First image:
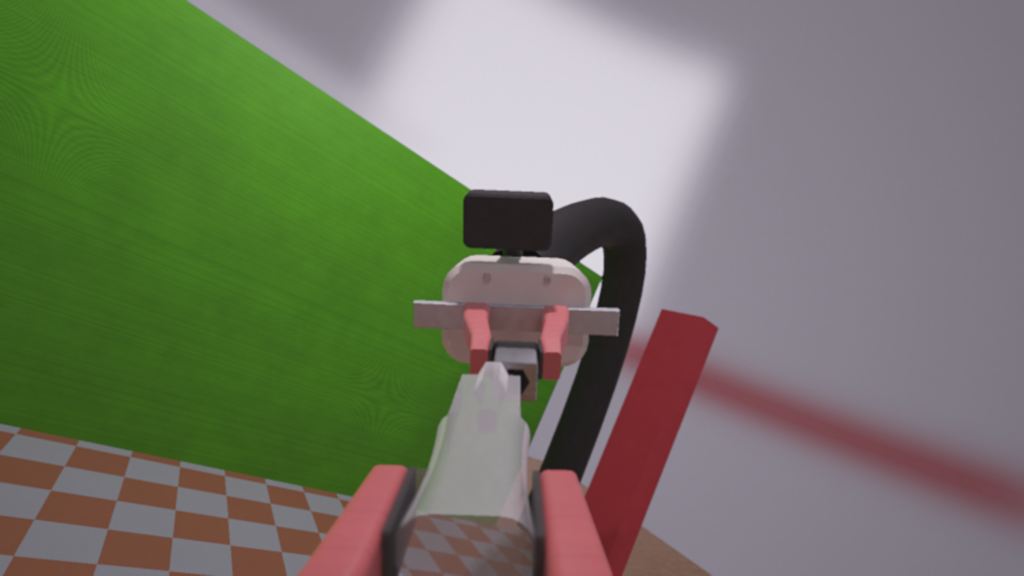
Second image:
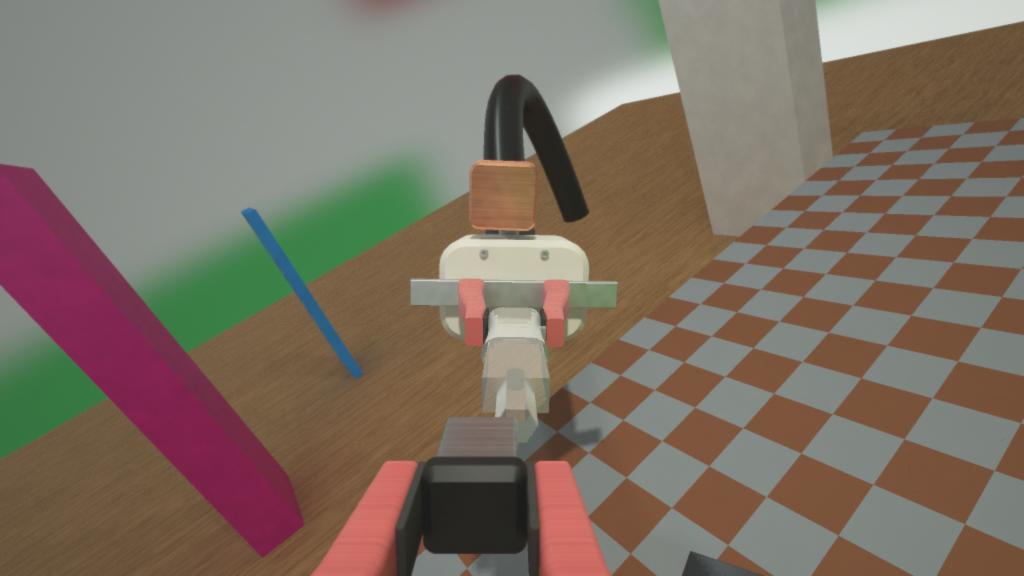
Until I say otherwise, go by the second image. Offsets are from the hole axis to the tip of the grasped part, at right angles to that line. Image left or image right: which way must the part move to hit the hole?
Image left

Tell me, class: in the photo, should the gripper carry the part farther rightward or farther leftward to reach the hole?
It should carry it farther leftward.

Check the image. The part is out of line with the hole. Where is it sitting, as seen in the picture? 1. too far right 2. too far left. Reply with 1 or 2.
1

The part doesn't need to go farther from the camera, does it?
Yes, it does.

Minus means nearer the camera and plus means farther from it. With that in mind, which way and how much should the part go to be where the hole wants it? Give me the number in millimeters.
+3.9 mm

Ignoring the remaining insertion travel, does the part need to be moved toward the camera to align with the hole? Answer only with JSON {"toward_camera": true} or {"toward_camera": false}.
{"toward_camera": false}
